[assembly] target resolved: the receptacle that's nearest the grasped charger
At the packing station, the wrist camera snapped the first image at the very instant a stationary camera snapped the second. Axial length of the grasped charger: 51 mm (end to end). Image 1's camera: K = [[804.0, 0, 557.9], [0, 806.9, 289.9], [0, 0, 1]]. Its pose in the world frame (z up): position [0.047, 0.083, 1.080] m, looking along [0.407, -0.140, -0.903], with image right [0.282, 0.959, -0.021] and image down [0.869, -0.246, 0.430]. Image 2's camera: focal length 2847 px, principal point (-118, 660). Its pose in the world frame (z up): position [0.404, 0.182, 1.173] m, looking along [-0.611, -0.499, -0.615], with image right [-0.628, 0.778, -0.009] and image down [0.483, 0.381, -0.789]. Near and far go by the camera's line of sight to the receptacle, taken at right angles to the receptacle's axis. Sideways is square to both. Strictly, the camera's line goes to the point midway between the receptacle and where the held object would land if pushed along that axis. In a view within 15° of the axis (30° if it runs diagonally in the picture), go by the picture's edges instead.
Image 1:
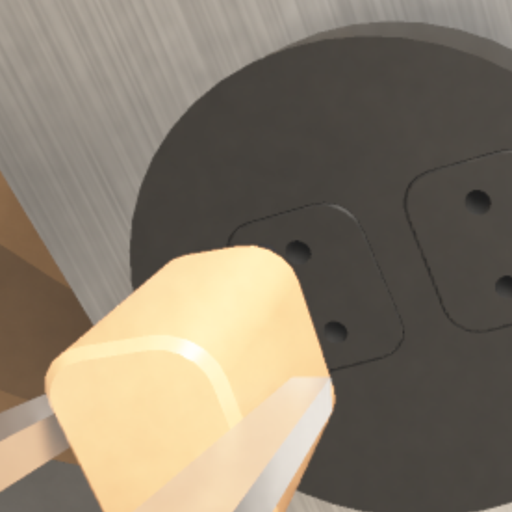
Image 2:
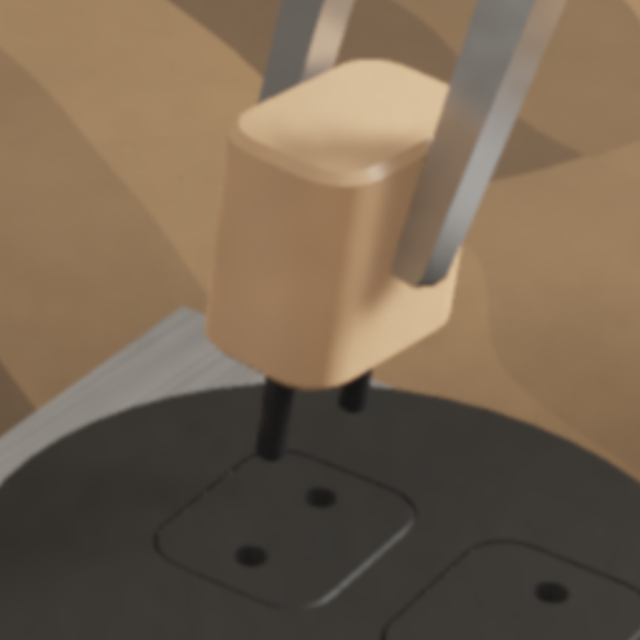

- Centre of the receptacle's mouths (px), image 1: (317, 293)
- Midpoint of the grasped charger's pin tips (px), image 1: (282, 300)
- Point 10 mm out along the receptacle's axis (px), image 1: (302, 315)
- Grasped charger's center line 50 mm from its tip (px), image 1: (165, 458)
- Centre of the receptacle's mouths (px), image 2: (285, 526)
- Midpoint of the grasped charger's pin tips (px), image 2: (311, 430)
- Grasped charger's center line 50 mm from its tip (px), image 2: (356, 120)
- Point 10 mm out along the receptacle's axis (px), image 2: (291, 470)
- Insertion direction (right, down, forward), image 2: [0.01, 0.79, 0.61]
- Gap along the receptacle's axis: 13.9 mm
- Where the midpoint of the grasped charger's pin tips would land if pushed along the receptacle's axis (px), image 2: (303, 509)
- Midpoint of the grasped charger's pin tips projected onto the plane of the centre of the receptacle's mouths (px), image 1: (305, 270)
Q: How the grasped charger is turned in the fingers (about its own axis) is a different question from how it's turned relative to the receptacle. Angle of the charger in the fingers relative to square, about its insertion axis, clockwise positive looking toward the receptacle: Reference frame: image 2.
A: -9.7°
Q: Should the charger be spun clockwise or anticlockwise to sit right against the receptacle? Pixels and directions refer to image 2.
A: anticlockwise
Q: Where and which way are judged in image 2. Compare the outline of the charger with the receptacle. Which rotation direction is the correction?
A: Counterclockwise
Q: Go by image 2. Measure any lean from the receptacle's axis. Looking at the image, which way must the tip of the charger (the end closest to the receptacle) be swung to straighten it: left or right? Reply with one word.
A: right
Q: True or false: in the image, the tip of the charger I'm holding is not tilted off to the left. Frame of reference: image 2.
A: False
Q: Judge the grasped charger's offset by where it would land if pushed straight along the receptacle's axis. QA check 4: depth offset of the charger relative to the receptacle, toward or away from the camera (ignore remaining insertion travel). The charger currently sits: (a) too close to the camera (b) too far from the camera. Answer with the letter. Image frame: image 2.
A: b
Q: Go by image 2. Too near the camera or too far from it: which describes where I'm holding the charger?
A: Too far from it.
